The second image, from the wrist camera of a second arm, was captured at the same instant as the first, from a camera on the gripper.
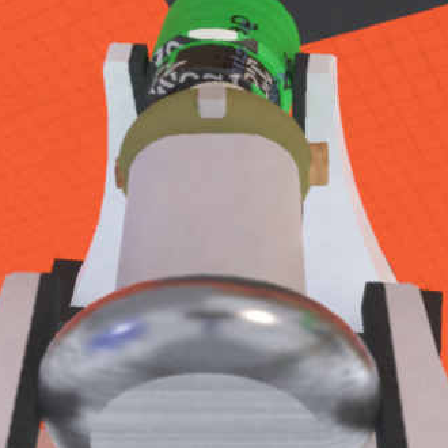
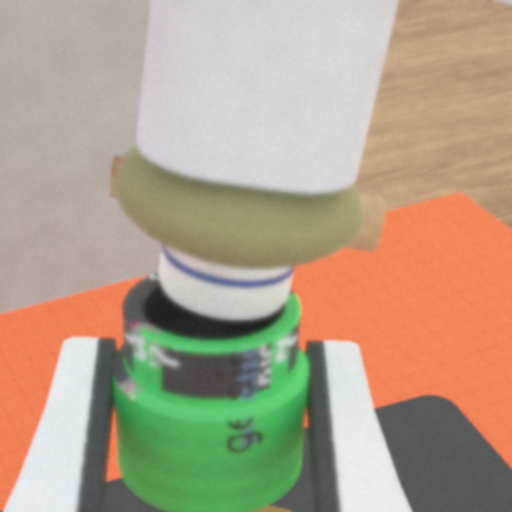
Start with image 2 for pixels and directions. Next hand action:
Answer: Swing the grasped part's tail end 8 deg left, pivoting on its tip. Shift the grasped part 0.0014 m left and 0.0017 m closer to the camera. Then guide it straight in.
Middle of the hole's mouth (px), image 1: (209, 126)
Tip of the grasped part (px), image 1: (216, 122)
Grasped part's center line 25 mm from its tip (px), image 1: (213, 225)
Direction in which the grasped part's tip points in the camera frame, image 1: [0.03, -0.72, 0.69]
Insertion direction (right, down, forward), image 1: [0.16, -0.72, 0.68]
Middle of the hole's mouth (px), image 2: (211, 302)
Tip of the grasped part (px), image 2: (223, 287)
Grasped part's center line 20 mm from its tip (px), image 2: (249, 134)
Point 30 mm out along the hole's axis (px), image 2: (215, 59)
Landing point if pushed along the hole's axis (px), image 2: (223, 295)
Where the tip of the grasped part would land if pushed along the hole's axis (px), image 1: (217, 118)
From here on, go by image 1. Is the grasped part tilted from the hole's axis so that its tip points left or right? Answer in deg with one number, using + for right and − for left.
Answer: -7
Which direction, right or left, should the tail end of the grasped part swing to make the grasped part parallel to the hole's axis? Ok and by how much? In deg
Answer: 7 deg left
